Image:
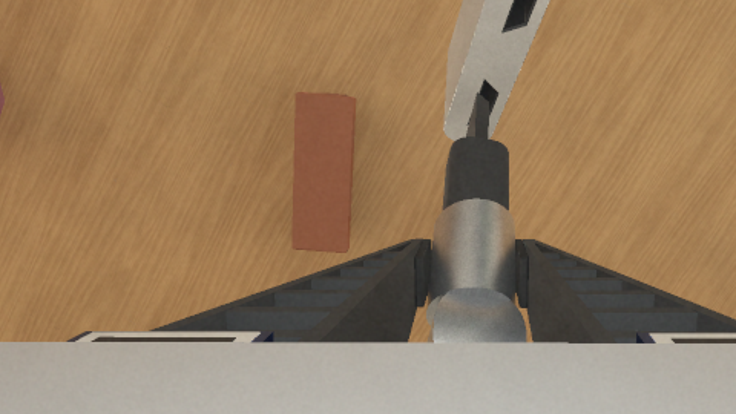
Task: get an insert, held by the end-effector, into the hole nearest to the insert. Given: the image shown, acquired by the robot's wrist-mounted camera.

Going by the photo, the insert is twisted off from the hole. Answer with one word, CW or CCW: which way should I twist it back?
CW

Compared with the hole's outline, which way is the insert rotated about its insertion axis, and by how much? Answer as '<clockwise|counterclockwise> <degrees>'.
counterclockwise 5

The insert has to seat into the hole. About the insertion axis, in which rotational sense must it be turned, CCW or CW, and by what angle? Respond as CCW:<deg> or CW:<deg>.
CW:5

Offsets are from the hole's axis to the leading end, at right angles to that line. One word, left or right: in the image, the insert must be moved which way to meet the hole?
right

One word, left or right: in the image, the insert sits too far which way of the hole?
left

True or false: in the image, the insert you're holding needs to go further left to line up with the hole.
False
